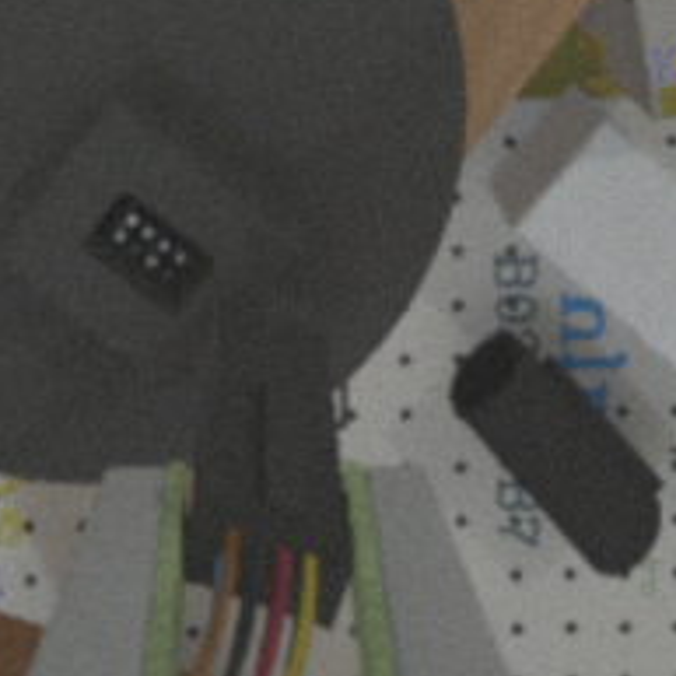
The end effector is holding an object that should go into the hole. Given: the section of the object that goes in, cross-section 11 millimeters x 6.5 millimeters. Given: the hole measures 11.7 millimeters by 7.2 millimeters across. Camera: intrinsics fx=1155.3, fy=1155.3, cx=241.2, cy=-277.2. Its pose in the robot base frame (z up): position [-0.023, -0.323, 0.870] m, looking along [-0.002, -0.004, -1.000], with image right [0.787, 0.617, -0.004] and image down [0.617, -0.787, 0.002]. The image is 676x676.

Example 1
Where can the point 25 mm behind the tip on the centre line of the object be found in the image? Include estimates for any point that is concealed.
(266, 544)
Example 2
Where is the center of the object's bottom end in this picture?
(265, 346)
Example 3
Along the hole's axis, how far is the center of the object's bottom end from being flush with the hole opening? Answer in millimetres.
1 mm
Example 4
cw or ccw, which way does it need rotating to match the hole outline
cw
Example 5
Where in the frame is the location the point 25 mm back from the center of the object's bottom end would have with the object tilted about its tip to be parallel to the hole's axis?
(271, 527)
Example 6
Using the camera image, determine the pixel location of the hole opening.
(148, 254)
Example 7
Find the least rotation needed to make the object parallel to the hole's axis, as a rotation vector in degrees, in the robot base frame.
[-3, -1, 0]
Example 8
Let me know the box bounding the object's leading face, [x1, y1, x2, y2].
[200, 296, 330, 395]
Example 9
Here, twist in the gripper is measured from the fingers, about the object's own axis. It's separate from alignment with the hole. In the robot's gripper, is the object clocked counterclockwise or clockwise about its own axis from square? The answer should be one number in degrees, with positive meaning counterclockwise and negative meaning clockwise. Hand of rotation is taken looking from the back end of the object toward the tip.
-20
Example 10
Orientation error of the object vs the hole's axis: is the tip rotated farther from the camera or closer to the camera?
Closer
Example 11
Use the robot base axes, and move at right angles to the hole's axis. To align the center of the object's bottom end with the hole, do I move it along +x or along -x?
-x
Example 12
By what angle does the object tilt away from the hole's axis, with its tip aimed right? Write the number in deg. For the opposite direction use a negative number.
+1
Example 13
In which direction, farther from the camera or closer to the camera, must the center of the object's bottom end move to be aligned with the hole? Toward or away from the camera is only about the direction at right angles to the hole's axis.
Closer
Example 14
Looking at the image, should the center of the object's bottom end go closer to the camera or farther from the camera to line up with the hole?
Closer
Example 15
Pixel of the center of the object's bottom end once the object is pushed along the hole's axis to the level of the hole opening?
(265, 338)
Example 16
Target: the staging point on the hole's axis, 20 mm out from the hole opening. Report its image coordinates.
(127, 369)
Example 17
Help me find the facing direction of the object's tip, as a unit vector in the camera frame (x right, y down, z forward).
[0.02, -0.05, 1.00]
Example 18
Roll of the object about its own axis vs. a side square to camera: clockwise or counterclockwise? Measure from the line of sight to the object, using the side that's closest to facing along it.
Clockwise
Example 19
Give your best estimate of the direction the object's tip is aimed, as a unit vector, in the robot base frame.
[-0.02, 0.05, -1.00]
